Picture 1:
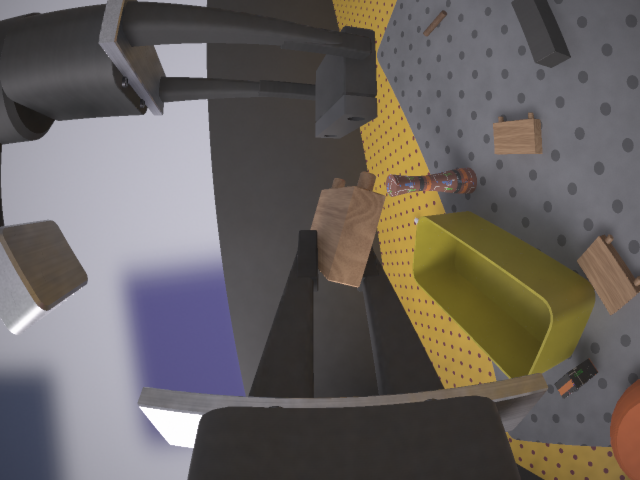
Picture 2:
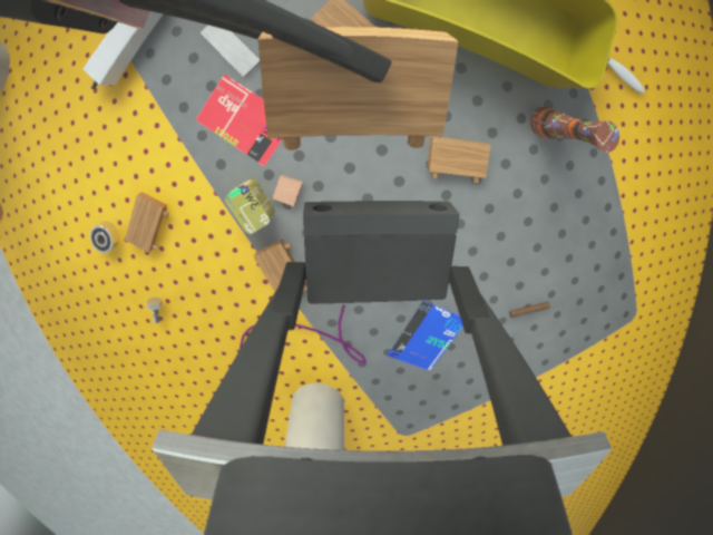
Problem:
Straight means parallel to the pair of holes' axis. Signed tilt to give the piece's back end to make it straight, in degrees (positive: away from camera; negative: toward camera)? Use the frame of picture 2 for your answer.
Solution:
+16°
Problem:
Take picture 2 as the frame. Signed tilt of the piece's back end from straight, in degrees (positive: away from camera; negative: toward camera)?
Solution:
-16°
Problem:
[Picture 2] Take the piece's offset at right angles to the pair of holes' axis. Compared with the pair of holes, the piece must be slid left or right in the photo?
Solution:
Right
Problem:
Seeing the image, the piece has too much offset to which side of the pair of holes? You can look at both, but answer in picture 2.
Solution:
The left
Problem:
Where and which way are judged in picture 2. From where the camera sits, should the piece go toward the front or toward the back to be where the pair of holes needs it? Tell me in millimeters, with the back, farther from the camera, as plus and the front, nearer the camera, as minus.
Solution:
-1.0 mm
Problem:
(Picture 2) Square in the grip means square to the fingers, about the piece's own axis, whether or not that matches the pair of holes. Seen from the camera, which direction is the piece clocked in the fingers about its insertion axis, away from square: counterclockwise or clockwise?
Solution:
clockwise
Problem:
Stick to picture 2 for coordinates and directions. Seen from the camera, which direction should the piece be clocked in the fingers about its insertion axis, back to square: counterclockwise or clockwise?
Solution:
counterclockwise
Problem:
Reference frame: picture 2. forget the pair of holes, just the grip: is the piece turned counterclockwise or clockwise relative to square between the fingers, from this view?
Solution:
clockwise
